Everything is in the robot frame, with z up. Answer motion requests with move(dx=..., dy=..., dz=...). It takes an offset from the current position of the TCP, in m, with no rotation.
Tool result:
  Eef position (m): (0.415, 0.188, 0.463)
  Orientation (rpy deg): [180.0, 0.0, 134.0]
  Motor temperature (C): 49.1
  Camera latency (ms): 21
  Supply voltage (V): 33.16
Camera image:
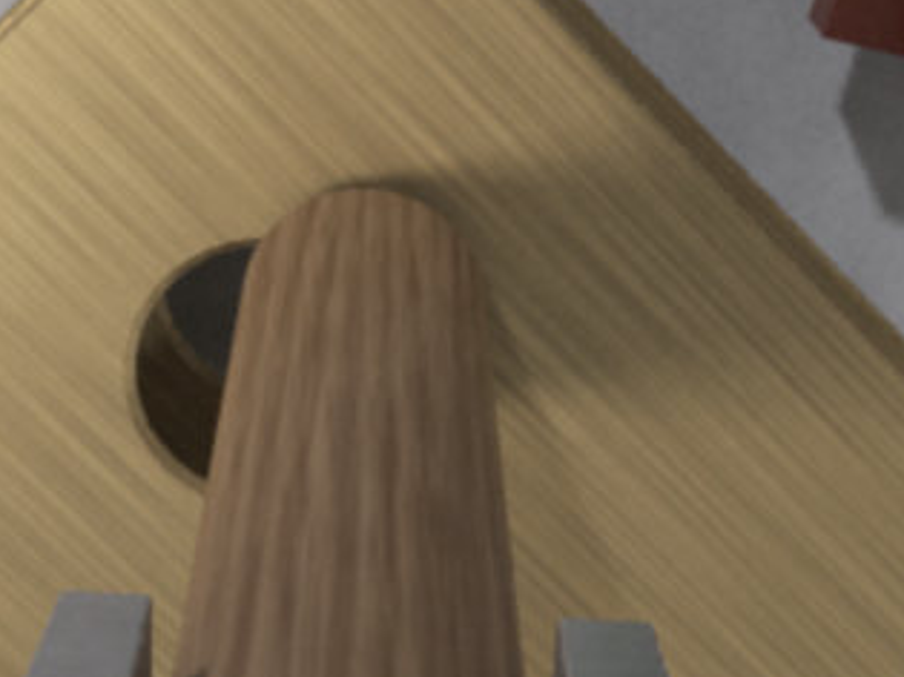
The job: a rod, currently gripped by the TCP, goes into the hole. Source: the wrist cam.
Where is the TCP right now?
(0.415, 0.188, 0.463)

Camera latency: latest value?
21 ms
